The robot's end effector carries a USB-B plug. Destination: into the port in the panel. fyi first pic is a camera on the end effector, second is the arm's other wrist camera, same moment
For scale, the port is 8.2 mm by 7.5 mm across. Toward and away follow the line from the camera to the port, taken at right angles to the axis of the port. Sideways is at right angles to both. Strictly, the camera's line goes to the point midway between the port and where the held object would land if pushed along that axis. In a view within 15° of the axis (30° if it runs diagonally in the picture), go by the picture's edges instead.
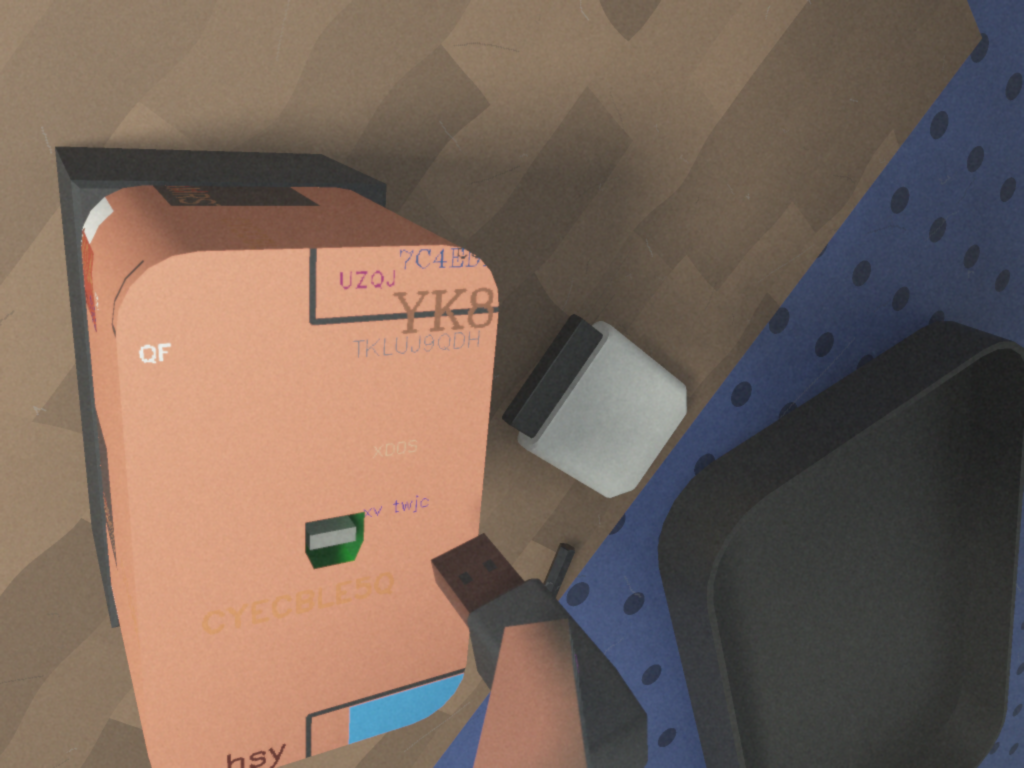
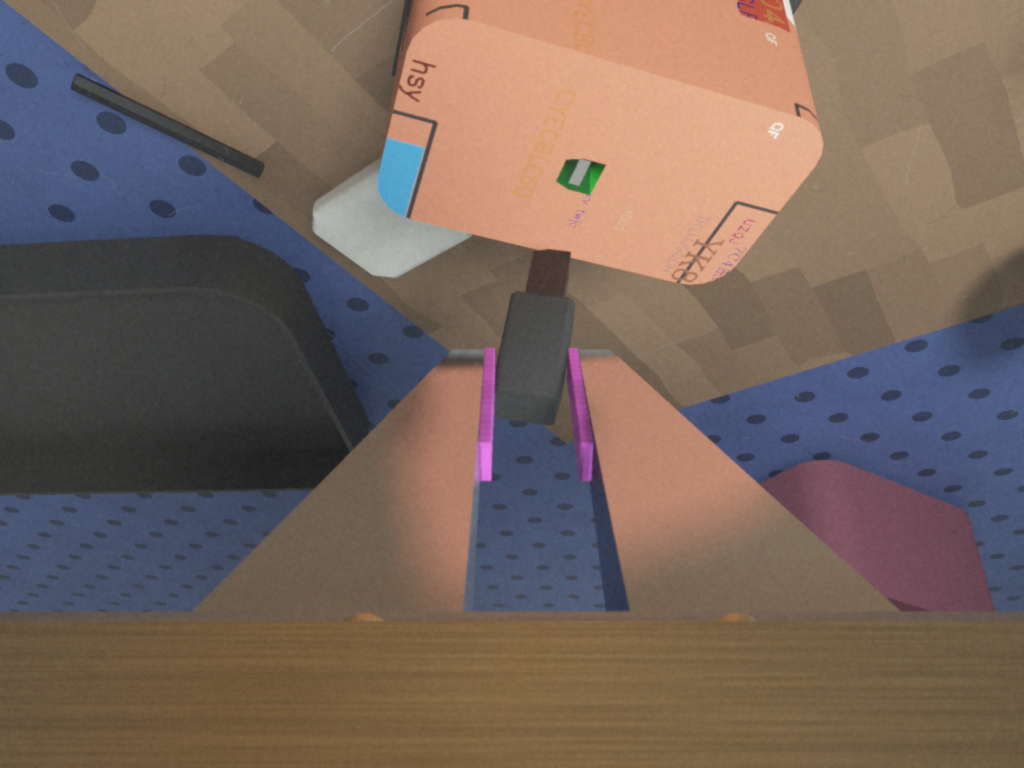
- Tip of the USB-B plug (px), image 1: [460, 564]
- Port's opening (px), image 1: [335, 541]
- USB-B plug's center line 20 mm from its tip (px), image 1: [541, 669]
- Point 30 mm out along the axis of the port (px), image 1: [426, 682]
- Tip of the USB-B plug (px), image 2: [551, 262]
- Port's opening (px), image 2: [579, 175]
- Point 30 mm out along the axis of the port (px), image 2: [580, 299]
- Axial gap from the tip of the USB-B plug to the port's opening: 10.2 mm
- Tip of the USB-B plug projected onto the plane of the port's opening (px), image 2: [552, 223]
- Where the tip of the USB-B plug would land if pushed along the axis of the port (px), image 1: [428, 526]
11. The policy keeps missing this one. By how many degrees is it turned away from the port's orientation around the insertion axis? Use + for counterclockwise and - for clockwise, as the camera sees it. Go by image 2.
17°
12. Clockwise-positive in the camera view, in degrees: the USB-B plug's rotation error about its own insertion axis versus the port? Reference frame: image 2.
-17°
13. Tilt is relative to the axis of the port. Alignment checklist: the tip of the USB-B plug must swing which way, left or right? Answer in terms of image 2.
left
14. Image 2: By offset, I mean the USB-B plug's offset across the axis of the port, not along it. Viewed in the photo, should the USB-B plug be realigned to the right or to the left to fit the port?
Right
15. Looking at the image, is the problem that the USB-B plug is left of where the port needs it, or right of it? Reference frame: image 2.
It's left of it.
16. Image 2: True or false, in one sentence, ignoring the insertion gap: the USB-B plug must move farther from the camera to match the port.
False, it must not move farther from the camera.
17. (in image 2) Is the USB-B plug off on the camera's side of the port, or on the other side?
the other side
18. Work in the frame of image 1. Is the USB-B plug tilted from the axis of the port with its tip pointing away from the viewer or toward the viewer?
Toward
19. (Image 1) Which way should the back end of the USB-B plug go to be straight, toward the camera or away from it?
Toward the camera, by 7°.
